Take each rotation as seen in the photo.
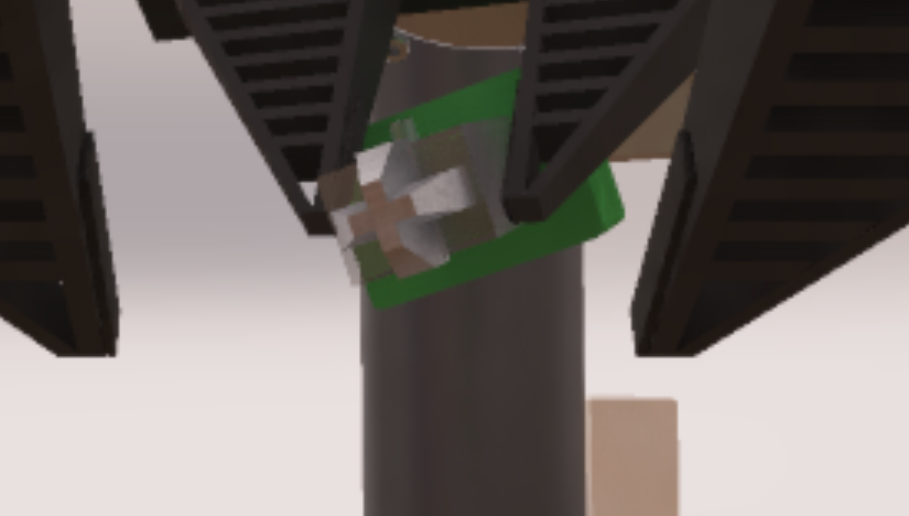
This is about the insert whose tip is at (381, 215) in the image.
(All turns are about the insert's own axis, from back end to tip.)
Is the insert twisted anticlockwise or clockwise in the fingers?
Anticlockwise
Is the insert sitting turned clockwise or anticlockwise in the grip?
Anticlockwise
